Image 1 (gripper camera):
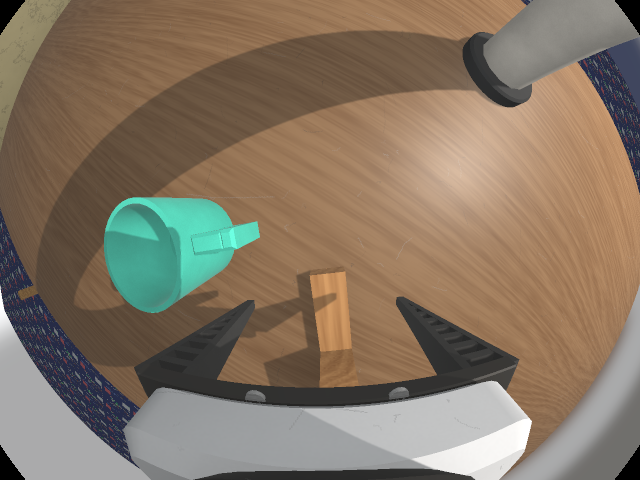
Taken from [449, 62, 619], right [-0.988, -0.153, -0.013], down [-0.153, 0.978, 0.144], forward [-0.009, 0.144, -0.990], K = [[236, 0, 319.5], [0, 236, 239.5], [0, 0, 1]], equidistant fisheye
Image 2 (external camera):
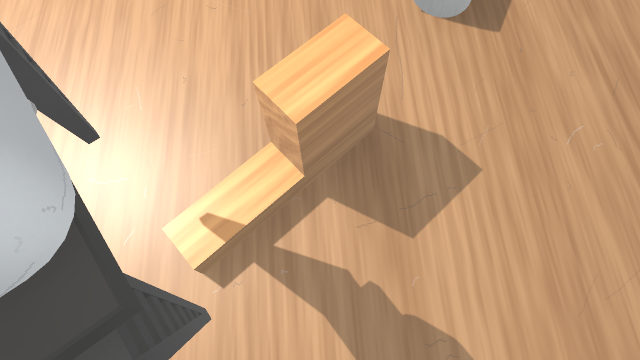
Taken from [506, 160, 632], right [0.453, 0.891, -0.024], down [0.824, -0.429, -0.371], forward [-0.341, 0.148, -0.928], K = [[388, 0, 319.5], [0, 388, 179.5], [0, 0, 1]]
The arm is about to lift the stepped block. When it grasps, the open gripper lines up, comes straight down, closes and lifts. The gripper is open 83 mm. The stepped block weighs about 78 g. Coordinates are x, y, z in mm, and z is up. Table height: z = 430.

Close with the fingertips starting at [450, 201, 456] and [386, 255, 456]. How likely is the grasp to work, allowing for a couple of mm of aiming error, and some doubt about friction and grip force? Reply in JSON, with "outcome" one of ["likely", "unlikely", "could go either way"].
{"outcome": "unlikely"}
